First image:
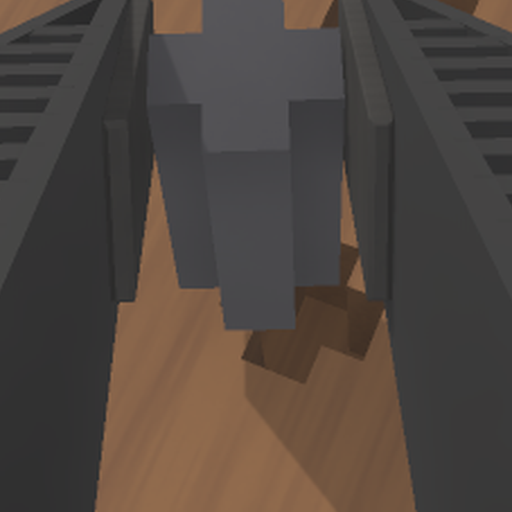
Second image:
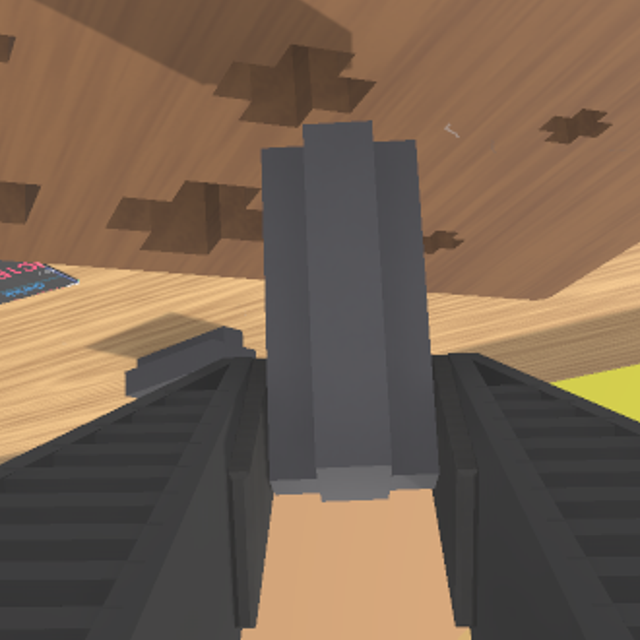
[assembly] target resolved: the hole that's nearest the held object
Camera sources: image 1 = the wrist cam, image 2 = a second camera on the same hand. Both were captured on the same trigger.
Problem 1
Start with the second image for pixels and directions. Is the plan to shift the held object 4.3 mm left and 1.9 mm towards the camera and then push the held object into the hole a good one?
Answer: Not yet. Twist the held object 24° clockwise, as seen from its rear end. Then make that move, and guide it straight in.
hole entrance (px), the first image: [302, 303]
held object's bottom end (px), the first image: [258, 255]
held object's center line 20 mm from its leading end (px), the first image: [251, 163]
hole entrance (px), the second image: [294, 88]
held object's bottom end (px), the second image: [338, 159]
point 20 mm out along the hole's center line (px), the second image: [306, 253]
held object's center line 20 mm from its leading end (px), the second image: [346, 327]
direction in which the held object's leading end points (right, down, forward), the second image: [-0.03, -0.95, 0.31]
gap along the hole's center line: 8.3 mm
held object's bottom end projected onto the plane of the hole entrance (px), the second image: [333, 93]
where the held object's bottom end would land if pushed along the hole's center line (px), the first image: [262, 289]
